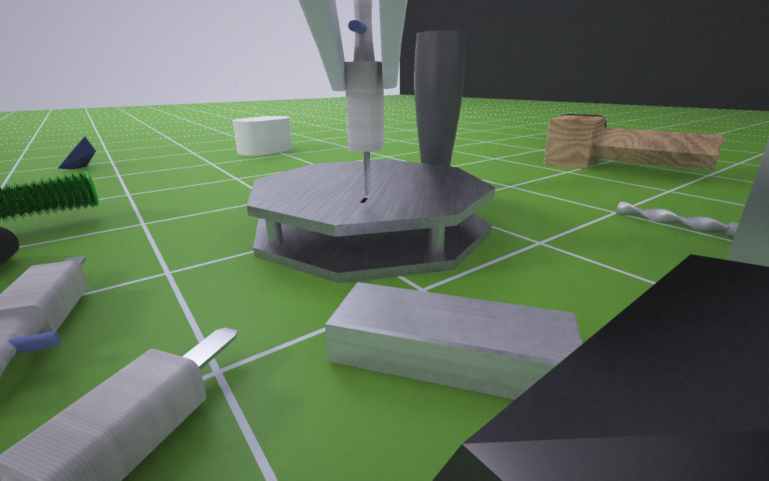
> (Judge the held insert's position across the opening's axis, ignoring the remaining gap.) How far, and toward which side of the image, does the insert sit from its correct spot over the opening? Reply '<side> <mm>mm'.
right 1.3mm

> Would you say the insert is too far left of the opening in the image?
No

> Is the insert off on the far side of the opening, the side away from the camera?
No

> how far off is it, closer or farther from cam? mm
closer, 2.0 mm

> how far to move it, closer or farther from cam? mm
farther, 2.0 mm
